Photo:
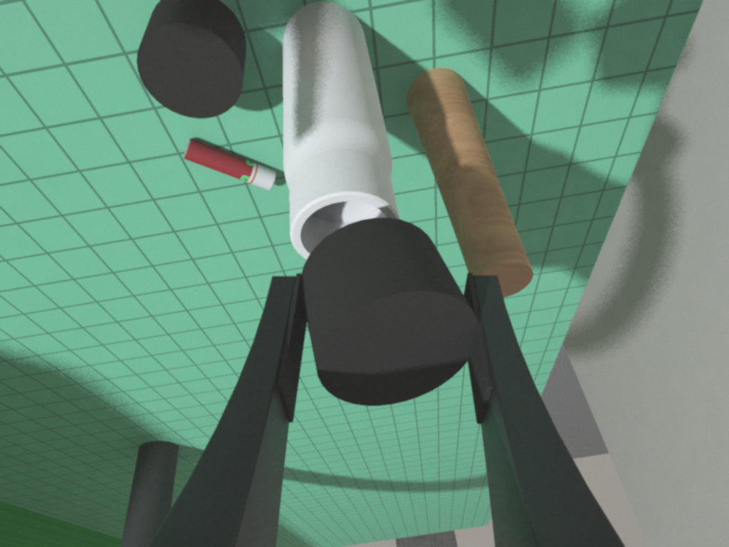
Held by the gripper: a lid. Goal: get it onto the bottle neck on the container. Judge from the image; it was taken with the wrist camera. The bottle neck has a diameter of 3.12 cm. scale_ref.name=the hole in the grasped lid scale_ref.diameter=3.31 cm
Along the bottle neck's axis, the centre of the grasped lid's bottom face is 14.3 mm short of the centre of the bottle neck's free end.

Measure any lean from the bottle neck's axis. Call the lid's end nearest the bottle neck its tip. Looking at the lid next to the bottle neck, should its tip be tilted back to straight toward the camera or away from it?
Its tip should be tilted back toward the camera.

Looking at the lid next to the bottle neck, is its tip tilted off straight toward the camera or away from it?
Its tip is tilted off away from the camera.

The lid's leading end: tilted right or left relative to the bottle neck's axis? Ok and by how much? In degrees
8 degrees left

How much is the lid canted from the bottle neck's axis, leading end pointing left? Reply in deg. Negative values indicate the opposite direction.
8

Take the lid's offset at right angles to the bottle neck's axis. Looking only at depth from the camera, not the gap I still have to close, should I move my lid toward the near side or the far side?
Toward the near side.

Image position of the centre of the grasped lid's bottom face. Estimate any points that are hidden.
(370, 276)

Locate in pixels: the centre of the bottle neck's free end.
(346, 235)

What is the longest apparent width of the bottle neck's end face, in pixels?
106

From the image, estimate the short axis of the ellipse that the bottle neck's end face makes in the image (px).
73

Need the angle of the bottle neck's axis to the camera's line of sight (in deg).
47

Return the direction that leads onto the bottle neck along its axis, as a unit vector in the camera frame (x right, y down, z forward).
[-0.11, -0.78, 0.62]

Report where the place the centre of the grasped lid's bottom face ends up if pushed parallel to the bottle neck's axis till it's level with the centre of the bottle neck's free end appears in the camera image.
(364, 237)
